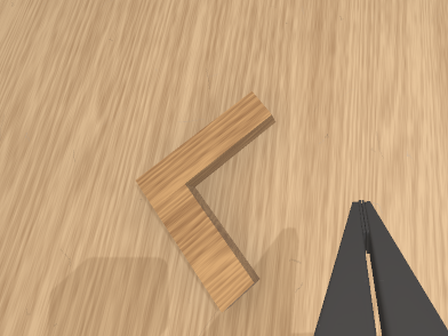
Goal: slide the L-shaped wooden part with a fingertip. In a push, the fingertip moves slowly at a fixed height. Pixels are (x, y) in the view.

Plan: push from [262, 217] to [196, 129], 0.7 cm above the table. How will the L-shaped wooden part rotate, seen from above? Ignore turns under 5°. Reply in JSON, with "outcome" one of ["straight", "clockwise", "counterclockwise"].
{"outcome": "counterclockwise"}
